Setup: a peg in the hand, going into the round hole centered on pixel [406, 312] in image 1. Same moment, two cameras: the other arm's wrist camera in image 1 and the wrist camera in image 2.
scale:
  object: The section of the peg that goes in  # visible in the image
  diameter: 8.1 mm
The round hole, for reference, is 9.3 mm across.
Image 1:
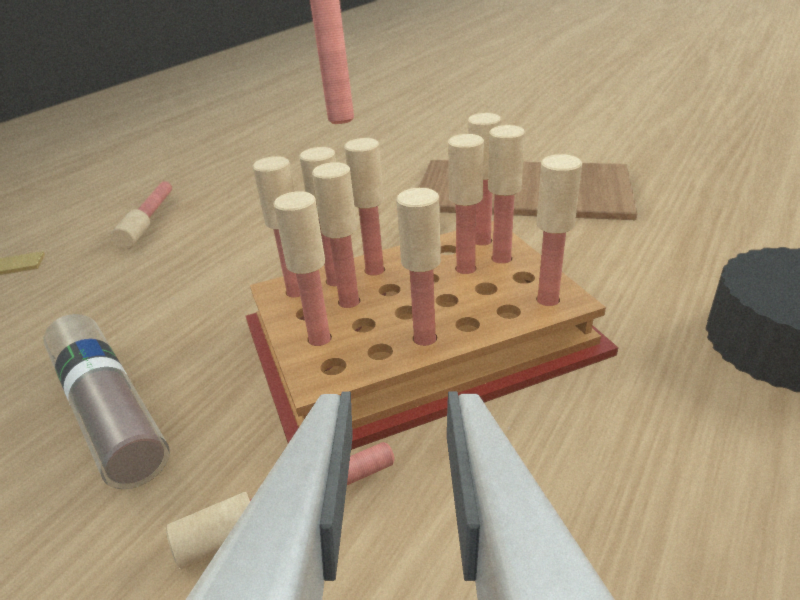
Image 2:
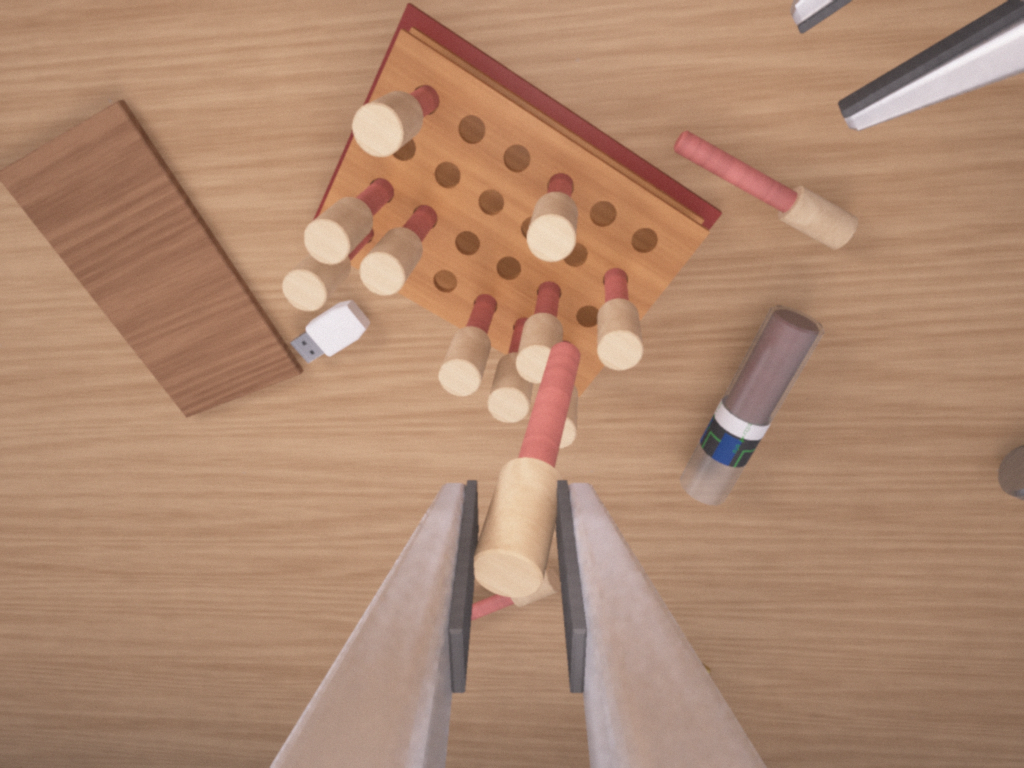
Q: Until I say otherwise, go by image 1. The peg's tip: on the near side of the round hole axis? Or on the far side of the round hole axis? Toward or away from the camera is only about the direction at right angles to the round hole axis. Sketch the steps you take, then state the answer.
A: Image 1: tip at [341, 122], round hole at [406, 312]
Image 2: tip at [565, 352], round hole at [533, 228]
Let g be the gap along the axis, d the offset away from image 1's camera, and s the offset to the right in image 1
s ≈ -15.9 mm
In image 1 it looks 59.8 mm out along the axis: 0.81 g + 0.59 d + 0.02 s = 59.8
In image 2 it looks 16.3 mm across the axis (right is positive): -0.58 d - 0.82 s = 16.3
Solving: g = 78.3 mm, d = -5.6 mm
Answer: Near side
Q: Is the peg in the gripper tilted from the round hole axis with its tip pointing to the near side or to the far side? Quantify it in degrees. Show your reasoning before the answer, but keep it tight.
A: If it were straight, the peg would be seen about 72° from end-on
It's seen about 82° from end-on
Its rear end leans 82 - 72 = 10° to the far side, so its tip points to the near side
Answer: 10° to the near side
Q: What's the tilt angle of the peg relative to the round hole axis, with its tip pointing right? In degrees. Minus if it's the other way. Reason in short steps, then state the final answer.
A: Tip at [341, 122]
30 mm back along its center line: [326, 14]
If it were straight, that would be at [328, 15]
The difference has a component of 2.6 px left
At about 3.55 px/mm, that's 2.6 / 3.55 = 0.7 mm
Its rear end leans asin(0.7 / 30) = 1° that way, so its tip points right
Answer: 1
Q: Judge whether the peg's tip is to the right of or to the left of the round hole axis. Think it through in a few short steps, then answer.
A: Tip at [341, 122], round hole at [406, 312]
Gap along the axis ≈ 78.9 mm
Pushed straight in, it lands at [366, 325]
Its miss has a component of 40.7 px left
Scale that way ≈ 2.57 px/mm
Offset = 40.7 / 2.57 = 15.8 mm
Answer: Left
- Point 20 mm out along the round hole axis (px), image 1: [403, 269]
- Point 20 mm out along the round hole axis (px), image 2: [529, 247]
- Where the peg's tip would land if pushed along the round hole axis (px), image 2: [574, 252]
